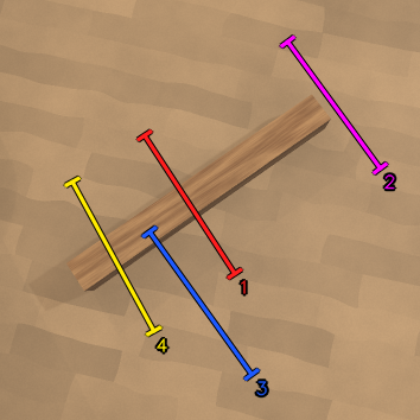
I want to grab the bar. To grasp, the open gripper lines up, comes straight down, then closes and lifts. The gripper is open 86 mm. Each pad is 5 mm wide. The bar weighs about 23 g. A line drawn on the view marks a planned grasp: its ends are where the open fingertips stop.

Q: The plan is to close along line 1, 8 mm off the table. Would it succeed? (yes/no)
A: yes
